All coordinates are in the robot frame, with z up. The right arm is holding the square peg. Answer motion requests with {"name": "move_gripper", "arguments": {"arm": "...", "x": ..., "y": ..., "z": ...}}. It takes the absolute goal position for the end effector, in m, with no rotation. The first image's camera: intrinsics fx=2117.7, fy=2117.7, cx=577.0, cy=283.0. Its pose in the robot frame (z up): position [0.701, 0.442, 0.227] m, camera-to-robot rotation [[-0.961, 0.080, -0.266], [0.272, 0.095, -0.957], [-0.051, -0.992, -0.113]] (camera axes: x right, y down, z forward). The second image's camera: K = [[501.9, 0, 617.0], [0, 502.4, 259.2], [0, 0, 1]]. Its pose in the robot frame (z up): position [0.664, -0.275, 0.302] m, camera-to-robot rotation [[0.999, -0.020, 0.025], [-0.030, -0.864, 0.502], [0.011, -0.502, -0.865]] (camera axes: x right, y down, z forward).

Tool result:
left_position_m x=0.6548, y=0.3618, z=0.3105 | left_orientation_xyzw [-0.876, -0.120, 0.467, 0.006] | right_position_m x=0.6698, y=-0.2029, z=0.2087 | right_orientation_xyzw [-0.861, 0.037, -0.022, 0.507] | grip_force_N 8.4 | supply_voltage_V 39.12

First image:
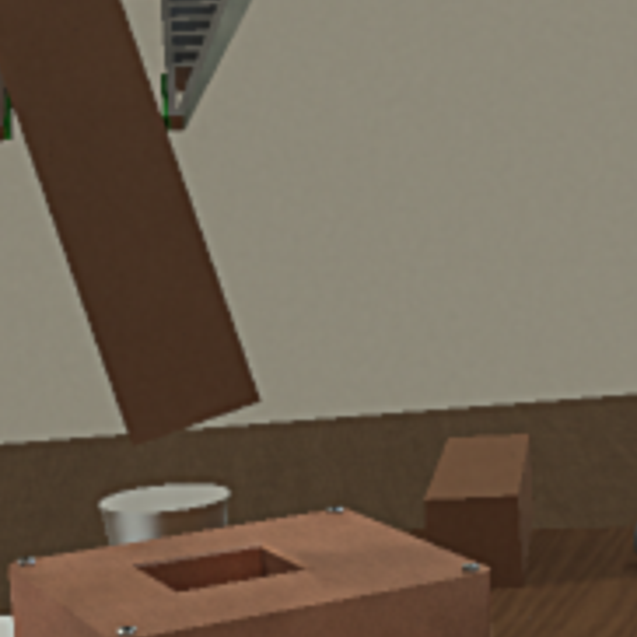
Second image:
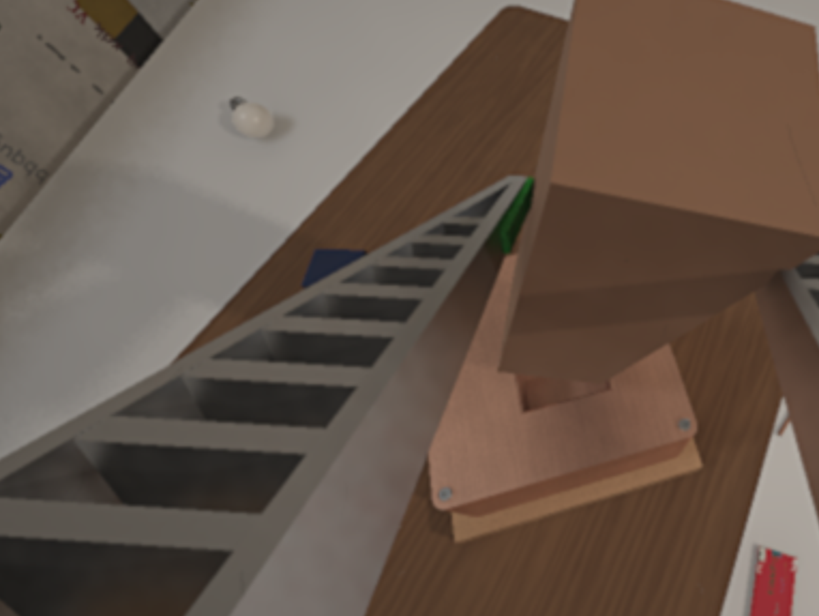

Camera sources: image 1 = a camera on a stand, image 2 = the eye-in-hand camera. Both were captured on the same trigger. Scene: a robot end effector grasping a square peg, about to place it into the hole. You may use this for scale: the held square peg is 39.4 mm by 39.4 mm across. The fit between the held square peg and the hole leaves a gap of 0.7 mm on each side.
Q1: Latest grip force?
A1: 8.4 N

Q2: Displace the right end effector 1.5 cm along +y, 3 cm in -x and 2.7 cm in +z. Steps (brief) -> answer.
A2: Now at x=0.6698, y=-0.2029, z=0.2087
Move by x=-0.0300, y=0.0150, z=0.0270
x: 0.6698 - 0.0300 = 0.6398
y: -0.2029 + 0.0150 = -0.1879
z: 0.2087 + 0.0270 = 0.2357
Answer: {"name": "move_gripper", "arguments": {"arm": "right", "x": 0.6398, "y": -0.1879, "z": 0.2357}}
